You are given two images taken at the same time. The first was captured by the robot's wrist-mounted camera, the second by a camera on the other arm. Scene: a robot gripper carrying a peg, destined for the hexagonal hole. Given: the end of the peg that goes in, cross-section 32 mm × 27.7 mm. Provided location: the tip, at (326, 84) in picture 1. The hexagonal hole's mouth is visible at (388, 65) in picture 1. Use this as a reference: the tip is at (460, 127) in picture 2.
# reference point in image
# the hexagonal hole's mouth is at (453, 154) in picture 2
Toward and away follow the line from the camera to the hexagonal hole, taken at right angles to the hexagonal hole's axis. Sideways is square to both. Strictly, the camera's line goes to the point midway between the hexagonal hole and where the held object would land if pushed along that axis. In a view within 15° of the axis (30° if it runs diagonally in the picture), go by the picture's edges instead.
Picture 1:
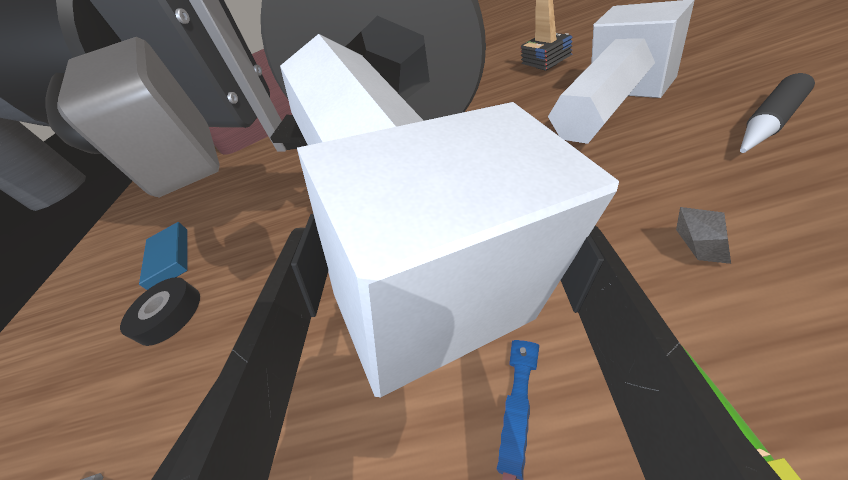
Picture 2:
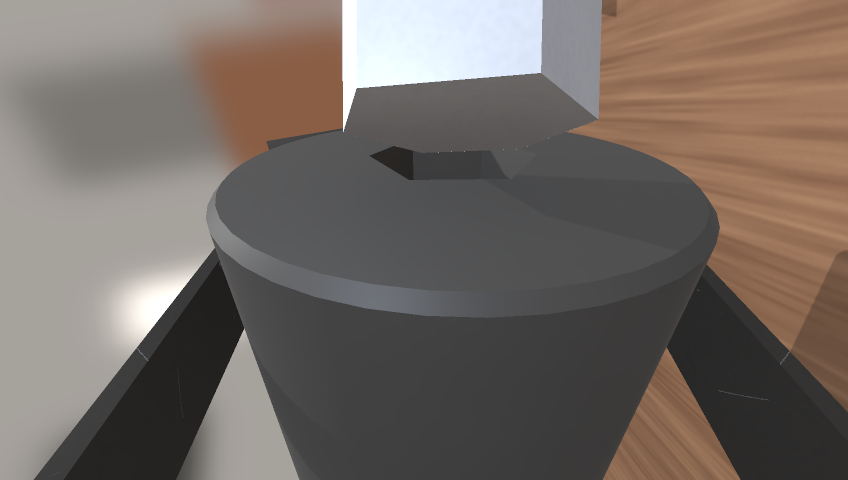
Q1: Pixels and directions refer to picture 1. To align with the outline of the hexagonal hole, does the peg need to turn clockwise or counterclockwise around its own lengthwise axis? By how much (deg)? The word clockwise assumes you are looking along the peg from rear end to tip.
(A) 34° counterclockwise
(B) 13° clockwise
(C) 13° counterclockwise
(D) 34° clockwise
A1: C
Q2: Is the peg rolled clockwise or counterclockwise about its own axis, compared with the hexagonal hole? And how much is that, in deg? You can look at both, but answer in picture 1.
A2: Clockwise, 13°
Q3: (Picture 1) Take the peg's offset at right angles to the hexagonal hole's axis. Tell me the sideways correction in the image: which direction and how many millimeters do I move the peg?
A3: Right, 19.6 mm
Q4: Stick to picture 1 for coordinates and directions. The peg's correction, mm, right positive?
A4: 19.6 mm
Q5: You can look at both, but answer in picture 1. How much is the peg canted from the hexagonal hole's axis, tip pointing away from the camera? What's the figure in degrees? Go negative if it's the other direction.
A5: 13
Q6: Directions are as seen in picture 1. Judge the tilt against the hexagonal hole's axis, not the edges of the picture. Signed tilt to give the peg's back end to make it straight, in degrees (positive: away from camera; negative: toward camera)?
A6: +13°
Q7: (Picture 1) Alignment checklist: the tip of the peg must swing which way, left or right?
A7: right
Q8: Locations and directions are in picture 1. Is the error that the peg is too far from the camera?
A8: Yes
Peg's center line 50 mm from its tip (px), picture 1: (381, 162)
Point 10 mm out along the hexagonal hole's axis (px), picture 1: (386, 79)
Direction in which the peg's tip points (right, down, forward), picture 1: [-0.46, -0.68, 0.57]
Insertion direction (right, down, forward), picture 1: [0.00, -0.80, 0.60]
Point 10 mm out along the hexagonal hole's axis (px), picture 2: (454, 99)
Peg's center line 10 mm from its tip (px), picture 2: (461, 45)
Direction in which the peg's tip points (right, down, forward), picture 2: [-0.01, 1.00, 0.04]
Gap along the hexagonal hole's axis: 9.5 mm
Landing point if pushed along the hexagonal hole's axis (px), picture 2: (457, 197)
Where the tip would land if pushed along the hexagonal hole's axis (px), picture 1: (330, 70)
